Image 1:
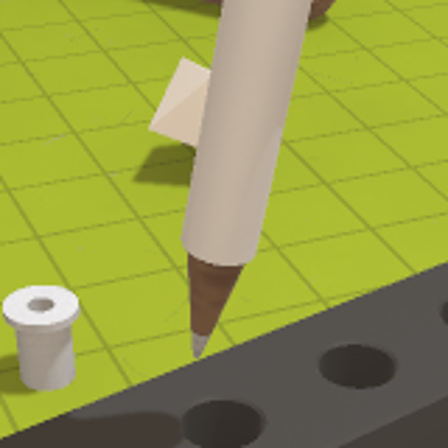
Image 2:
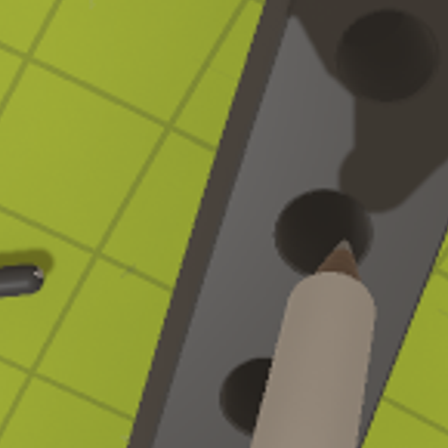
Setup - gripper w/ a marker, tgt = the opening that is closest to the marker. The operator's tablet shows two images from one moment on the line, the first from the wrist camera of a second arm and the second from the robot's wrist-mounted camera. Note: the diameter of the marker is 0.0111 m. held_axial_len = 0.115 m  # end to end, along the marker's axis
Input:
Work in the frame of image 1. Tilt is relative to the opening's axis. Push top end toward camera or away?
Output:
away
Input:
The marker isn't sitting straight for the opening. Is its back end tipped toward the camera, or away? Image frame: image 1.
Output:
Toward
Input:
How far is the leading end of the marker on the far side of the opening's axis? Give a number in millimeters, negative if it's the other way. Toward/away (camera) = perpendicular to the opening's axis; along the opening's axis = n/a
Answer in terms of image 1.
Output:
-1.8
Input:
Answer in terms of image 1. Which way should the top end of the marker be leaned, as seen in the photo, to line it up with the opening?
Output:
Left
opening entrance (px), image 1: (221, 422)
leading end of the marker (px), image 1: (196, 356)
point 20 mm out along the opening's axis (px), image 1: (221, 318)
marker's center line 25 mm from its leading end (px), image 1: (224, 216)
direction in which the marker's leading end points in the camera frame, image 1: [-0.22, 0.74, 0.63]
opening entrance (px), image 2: (323, 234)
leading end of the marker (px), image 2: (344, 243)
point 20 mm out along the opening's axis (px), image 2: (333, 284)
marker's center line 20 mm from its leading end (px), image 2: (331, 309)
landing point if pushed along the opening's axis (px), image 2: (337, 210)
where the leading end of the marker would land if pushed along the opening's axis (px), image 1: (198, 428)
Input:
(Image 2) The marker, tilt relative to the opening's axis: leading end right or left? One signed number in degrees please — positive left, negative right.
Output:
-10
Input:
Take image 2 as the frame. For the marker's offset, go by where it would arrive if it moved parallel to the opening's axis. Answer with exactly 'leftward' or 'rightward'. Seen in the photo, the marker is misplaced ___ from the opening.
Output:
rightward
